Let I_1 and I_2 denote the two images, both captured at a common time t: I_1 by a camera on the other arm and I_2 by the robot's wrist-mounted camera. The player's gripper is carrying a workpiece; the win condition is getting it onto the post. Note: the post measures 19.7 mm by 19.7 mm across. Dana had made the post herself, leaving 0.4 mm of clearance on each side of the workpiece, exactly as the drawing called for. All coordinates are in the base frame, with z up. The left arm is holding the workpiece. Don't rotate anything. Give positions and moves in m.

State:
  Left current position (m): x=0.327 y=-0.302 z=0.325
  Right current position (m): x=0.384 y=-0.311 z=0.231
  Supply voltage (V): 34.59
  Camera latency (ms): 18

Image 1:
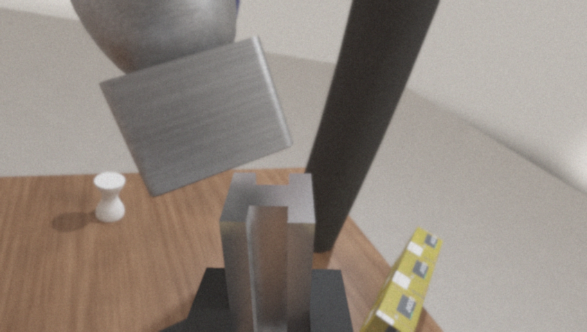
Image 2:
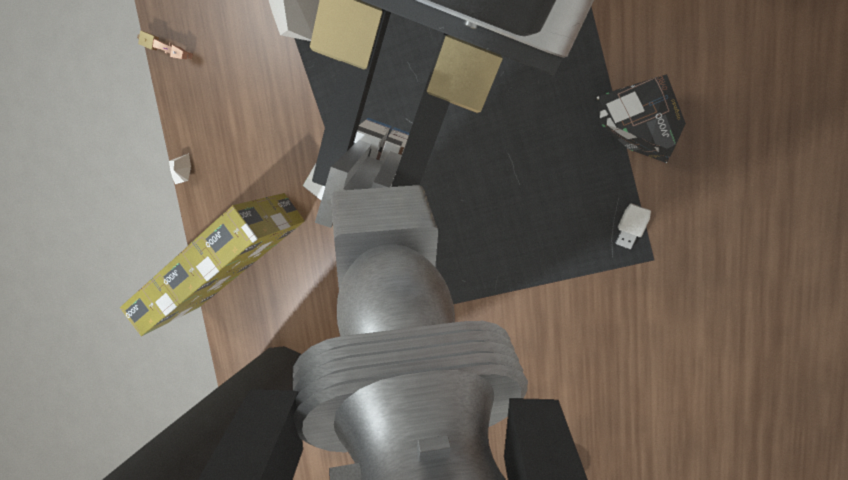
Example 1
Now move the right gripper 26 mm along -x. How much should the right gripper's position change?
x=-0.026 y=0.000 z=0.000
